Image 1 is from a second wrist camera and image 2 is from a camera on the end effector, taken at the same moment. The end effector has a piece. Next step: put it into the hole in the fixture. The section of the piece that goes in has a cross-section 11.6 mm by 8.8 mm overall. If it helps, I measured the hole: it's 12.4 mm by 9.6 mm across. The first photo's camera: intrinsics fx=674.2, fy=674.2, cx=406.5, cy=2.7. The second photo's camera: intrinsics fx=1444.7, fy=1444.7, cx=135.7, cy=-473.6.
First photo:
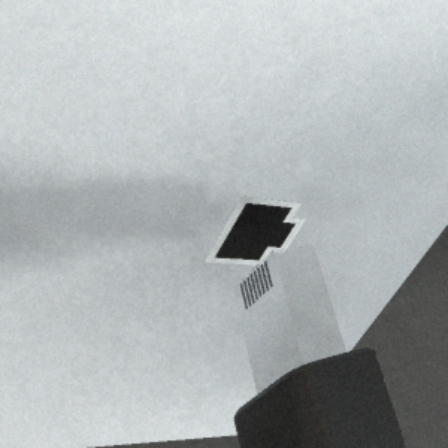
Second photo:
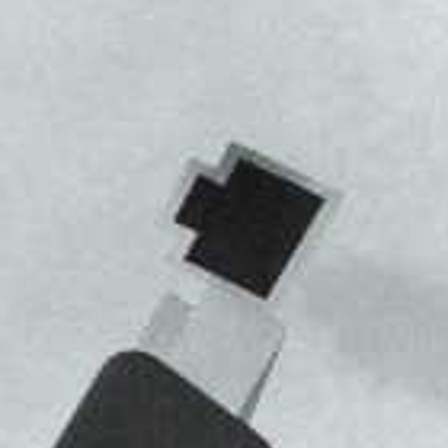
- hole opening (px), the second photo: [253, 229]
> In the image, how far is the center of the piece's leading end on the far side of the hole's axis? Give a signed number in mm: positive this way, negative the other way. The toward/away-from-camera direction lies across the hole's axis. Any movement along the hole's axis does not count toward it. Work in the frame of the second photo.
4.0
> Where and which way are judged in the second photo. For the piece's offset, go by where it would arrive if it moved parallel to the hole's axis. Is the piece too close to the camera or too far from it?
Too far
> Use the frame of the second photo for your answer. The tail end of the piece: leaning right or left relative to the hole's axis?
left
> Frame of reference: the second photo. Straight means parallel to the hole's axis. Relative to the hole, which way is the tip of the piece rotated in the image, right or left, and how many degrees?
Right, 8.8 degrees
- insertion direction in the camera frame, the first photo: [-0.31, -0.56, 0.77]
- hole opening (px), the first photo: [253, 232]
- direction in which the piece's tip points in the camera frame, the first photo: [-0.37, -0.75, 0.54]
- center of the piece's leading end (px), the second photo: [216, 358]
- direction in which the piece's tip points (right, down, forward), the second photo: [0.34, -0.05, 0.94]
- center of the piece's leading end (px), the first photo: [272, 265]
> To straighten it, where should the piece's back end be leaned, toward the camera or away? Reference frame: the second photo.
It should be leaned away from the camera.
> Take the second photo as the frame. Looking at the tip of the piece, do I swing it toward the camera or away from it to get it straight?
Toward
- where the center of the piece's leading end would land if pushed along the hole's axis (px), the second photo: [235, 263]
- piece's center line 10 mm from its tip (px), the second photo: [174, 445]
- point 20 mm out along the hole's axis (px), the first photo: [274, 359]
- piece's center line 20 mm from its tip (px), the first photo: [314, 422]
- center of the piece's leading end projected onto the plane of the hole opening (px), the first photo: [263, 214]
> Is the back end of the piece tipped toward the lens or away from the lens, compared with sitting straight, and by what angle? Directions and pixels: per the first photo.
Away from the lens, 16.7°
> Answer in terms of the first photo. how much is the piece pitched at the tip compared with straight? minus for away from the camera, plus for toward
+16.7°
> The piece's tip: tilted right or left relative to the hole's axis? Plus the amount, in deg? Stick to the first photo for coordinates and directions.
left, 4.4°
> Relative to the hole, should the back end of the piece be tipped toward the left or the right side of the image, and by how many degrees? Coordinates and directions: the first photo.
Toward the left side, 4.4 degrees
